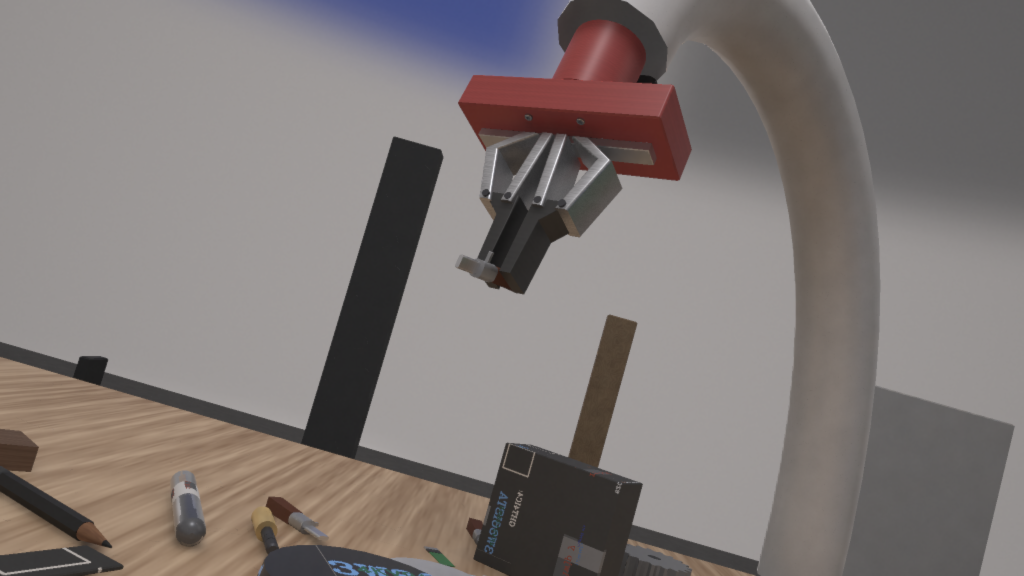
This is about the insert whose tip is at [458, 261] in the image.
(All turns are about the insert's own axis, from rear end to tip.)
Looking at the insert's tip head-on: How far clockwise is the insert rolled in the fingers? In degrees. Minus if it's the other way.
13

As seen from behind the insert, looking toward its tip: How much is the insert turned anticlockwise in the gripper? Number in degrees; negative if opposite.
13

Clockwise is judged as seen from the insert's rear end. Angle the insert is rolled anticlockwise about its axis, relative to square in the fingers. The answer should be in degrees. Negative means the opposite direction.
13

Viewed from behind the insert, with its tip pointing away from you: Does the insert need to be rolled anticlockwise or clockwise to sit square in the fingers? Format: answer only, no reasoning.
clockwise
